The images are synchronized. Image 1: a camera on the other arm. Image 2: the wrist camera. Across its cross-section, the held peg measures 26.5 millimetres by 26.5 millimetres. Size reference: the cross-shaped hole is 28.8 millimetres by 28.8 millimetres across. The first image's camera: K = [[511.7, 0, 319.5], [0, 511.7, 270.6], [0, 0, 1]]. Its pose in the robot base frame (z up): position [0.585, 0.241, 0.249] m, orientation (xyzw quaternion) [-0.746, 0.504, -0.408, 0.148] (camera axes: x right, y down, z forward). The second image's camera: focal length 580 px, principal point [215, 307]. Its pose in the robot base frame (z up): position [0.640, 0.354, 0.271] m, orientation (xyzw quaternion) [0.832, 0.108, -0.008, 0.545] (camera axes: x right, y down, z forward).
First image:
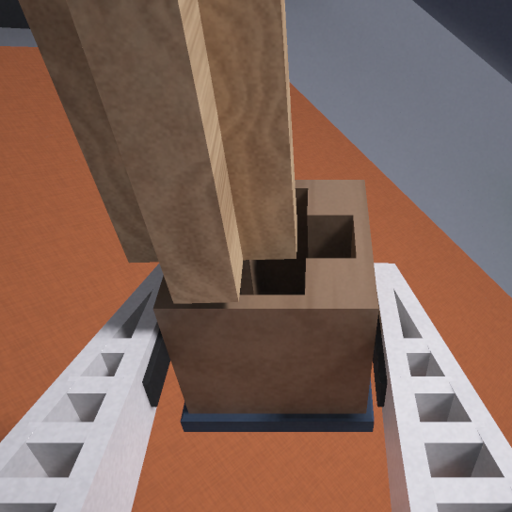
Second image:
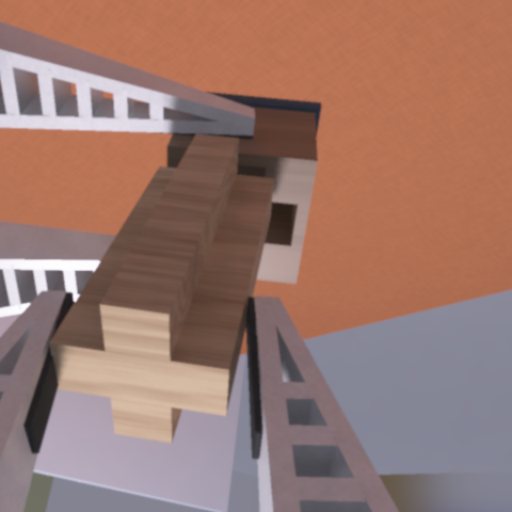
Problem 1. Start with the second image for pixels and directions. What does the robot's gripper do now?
Swing the held peg's tail end 4° right, pivoting on its tip. Move the held peg 6 mm right and 8 mm away from the camera. Then slide it straight in.

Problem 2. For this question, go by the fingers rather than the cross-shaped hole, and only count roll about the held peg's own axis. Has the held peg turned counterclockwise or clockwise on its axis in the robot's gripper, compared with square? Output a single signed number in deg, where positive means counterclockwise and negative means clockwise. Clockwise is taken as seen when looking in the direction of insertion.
0
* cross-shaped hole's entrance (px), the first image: [273, 235]
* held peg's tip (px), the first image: [216, 239]
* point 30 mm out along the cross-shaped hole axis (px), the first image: [259, 66]
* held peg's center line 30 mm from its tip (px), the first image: [176, 62]
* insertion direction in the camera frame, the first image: [0.00, 0.72, 0.70]
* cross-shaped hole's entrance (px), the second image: [236, 219]
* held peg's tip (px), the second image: [215, 191]
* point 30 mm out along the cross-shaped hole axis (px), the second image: [223, 292]
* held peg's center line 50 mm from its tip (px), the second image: [161, 326]
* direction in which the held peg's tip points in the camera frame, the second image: [0.18, -0.60, 0.78]
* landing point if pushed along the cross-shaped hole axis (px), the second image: [217, 184]
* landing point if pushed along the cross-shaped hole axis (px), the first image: [219, 255]

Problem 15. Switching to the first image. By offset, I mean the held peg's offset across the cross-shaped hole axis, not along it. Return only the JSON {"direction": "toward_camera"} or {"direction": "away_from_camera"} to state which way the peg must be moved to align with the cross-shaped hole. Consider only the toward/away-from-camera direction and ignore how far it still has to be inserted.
{"direction": "away_from_camera"}

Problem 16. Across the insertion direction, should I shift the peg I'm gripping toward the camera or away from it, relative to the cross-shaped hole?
I should shift it away from the camera.

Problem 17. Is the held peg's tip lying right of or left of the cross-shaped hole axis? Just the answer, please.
left
